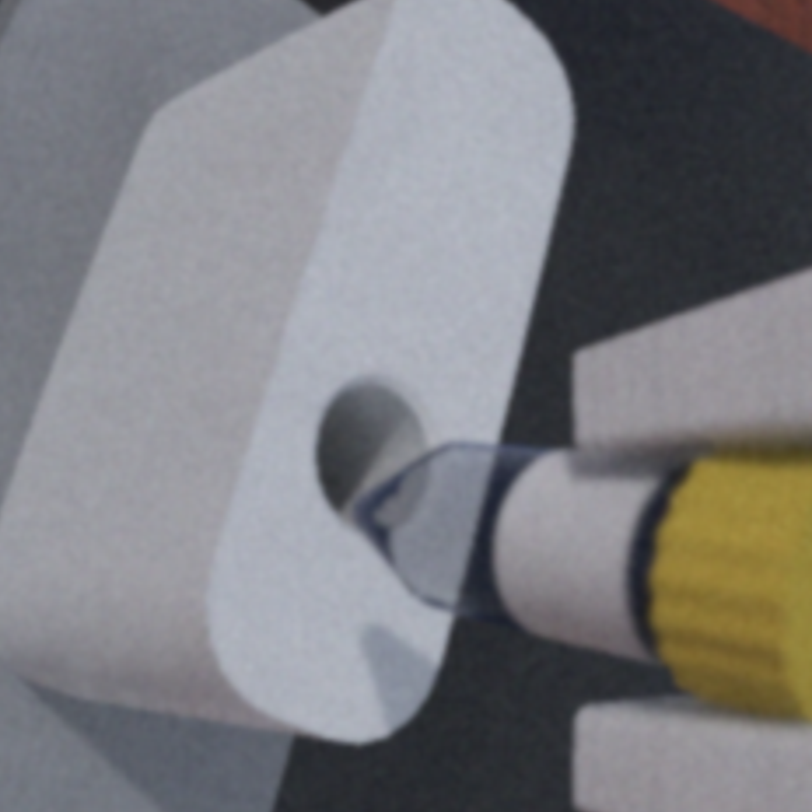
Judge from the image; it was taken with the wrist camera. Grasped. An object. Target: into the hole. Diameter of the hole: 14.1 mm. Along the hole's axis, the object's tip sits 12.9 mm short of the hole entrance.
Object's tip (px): (367, 512)
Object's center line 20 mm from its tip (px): (547, 541)
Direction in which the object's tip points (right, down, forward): [-0.57, -0.14, 0.81]
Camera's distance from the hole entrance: 11.7 cm
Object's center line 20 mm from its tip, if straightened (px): (563, 500)
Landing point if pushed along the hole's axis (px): (268, 518)

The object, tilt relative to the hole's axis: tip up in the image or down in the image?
Up

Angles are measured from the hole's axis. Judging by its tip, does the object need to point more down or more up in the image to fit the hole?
down

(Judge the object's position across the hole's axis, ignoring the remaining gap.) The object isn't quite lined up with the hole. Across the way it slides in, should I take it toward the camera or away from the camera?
away

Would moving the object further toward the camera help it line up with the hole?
No

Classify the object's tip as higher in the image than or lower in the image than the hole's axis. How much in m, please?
Lower, 0.0044 m

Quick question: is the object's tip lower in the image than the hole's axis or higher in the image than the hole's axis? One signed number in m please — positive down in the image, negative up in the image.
0.0044

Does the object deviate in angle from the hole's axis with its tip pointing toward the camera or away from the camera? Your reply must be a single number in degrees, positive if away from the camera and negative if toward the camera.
5
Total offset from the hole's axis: 0.0141 m
